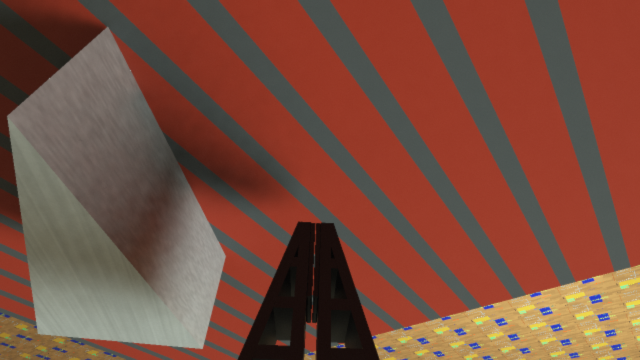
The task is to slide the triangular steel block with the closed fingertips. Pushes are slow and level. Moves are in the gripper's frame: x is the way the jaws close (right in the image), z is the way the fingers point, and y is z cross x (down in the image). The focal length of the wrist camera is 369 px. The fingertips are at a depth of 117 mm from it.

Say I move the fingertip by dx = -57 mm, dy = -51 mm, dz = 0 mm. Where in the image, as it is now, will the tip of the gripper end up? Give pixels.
[61, 85]

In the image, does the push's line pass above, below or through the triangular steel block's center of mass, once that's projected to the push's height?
Above it

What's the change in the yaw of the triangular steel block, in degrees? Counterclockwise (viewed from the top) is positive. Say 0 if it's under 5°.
18

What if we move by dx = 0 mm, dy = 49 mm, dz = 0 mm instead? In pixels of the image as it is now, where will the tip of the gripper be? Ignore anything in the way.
[312, 310]

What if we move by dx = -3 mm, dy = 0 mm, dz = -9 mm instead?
[304, 260]

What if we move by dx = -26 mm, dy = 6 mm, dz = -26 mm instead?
[215, 322]
